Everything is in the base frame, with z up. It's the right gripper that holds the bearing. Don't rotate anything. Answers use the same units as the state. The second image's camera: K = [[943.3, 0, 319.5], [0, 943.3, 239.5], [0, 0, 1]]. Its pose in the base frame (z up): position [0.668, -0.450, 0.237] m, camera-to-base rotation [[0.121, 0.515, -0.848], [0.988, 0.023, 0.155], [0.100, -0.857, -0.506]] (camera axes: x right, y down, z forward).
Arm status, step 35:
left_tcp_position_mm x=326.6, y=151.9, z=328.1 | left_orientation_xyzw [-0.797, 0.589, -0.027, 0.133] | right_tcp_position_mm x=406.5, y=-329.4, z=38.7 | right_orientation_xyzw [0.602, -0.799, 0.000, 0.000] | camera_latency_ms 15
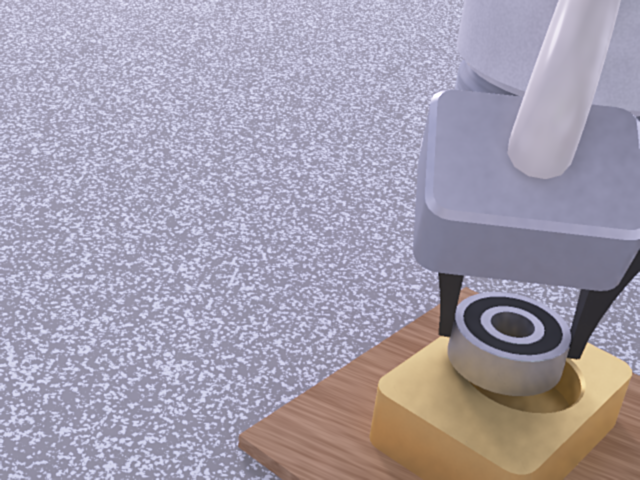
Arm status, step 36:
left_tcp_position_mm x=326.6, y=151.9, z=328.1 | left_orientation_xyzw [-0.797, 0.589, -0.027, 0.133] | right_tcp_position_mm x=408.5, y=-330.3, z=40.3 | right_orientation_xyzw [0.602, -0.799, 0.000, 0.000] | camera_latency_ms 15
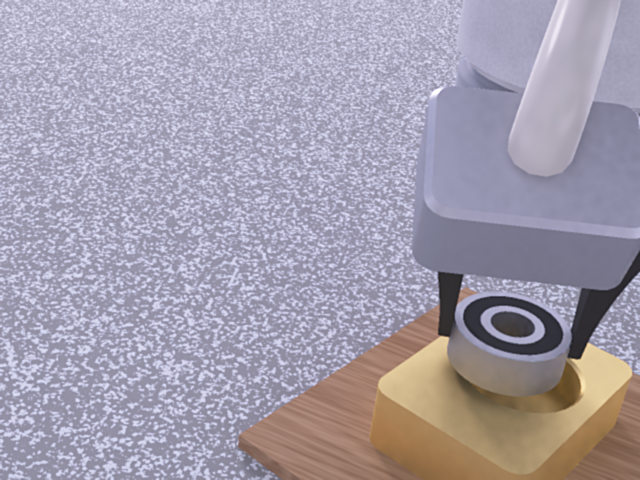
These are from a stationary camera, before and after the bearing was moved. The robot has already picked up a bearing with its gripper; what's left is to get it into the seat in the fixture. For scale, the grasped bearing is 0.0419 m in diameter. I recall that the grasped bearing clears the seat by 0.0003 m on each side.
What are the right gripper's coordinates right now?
x=408.5, y=-330.3, z=40.3
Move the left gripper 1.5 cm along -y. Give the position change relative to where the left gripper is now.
x=0.0, y=-15.0, z=0.0
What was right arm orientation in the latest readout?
[0.602, -0.799, 0.000, 0.000]
